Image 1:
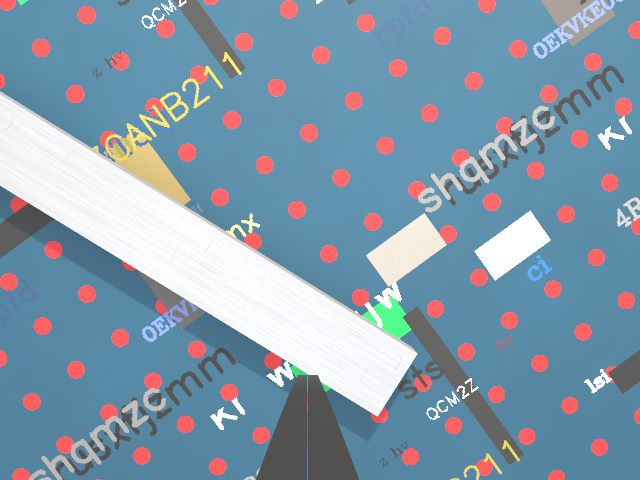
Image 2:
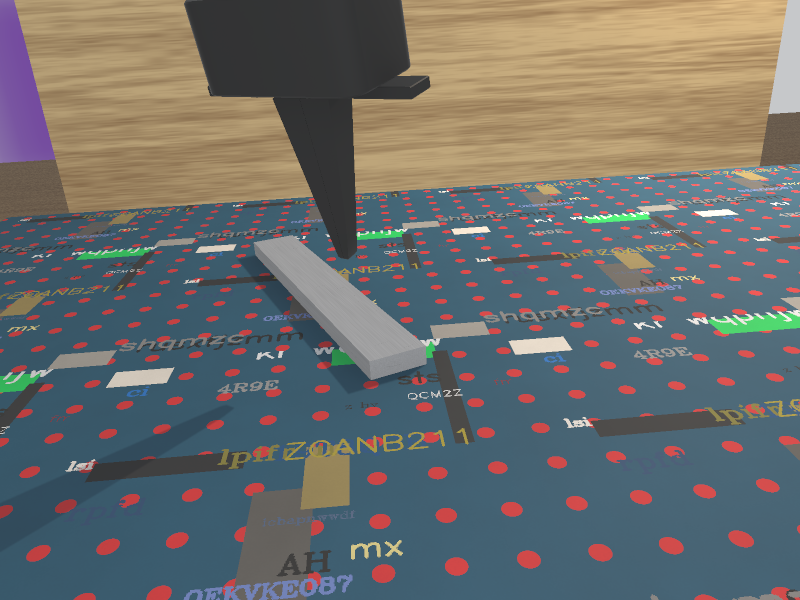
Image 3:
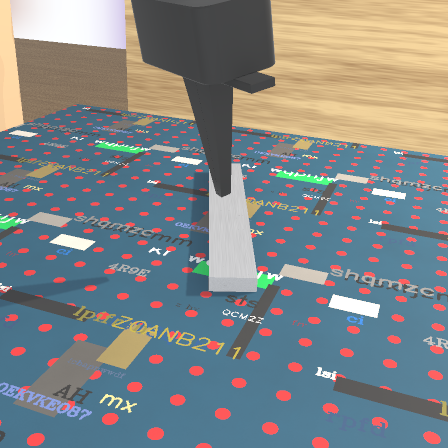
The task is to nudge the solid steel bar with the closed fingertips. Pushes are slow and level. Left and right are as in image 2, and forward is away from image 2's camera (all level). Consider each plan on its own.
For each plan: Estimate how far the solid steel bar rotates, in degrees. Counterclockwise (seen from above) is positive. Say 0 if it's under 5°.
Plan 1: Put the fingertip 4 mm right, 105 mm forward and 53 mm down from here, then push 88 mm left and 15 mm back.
28
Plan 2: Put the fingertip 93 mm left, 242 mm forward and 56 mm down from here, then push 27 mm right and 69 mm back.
0
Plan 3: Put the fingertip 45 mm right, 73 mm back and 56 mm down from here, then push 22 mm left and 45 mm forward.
0
